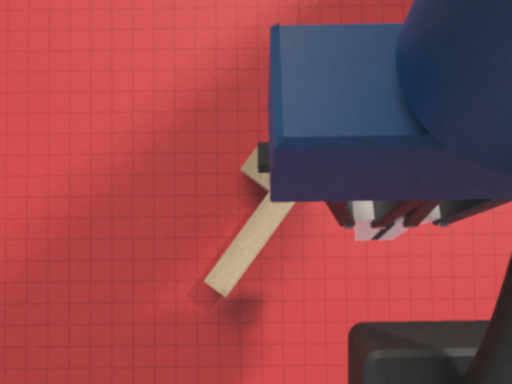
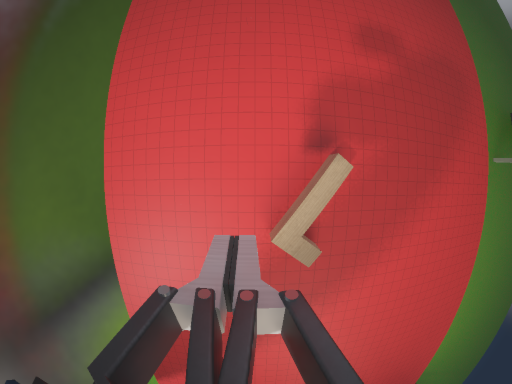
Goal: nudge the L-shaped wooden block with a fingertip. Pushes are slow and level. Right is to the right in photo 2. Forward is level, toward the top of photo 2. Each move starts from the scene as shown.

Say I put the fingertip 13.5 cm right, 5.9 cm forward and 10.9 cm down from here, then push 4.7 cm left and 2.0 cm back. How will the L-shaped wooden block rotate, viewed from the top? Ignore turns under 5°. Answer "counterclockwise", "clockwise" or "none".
counterclockwise

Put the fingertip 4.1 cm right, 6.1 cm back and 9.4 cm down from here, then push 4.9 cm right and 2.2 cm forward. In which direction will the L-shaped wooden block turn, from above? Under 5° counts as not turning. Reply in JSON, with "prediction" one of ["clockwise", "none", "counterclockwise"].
{"prediction": "counterclockwise"}

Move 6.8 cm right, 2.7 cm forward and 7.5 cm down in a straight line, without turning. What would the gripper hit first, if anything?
Nothing
